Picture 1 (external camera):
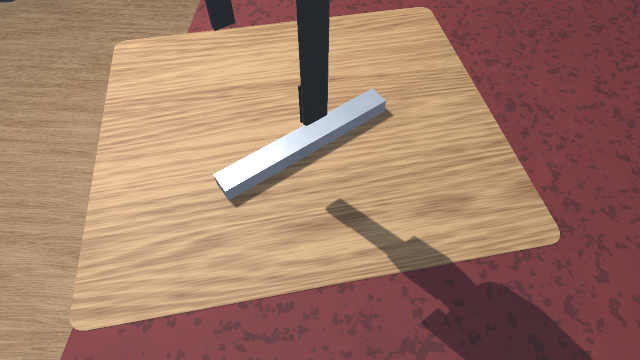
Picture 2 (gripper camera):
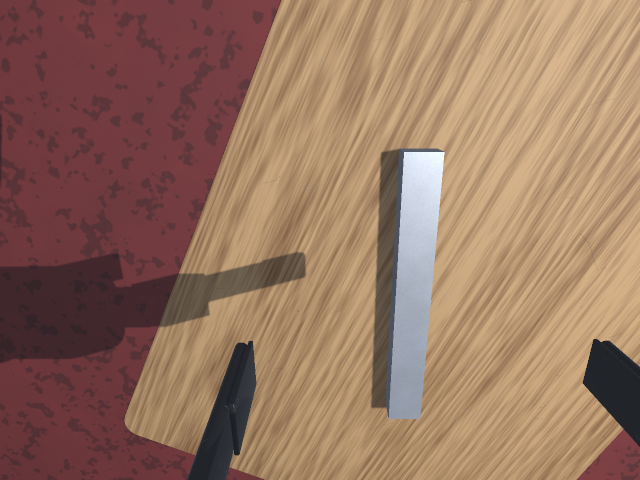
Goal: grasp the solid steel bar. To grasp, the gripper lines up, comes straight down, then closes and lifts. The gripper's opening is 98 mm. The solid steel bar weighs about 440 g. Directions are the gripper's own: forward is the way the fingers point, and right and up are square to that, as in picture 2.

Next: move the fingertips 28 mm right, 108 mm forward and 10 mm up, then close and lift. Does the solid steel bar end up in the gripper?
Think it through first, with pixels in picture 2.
Open fingertips: (337, 223) and (520, 221)
Their height above the table: 23 mm
Way in: clear.
Between the pads: nothing. They close 8 mm short of it.
Answer: No.
